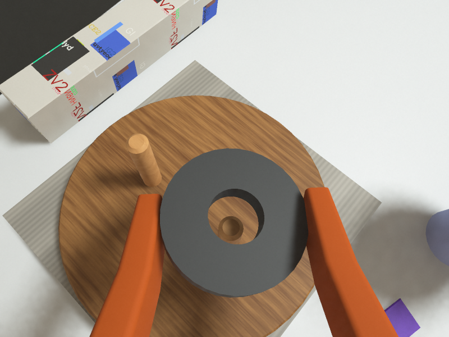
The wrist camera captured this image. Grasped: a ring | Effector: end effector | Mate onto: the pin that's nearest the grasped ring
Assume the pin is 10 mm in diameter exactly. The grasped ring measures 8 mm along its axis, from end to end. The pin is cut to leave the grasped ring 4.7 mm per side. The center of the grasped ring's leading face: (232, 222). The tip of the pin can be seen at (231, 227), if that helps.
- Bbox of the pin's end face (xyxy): [222, 219, 239, 235]
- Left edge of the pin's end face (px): (222, 227)
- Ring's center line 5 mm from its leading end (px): (234, 218)
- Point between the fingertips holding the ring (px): (233, 206)
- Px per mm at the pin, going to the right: 2.6
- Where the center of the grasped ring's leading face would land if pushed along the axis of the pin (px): (230, 229)
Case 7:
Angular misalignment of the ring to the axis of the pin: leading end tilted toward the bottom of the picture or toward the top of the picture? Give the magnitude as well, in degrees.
Down, 0.3°
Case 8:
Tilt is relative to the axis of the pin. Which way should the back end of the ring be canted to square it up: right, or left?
It should be canted left.
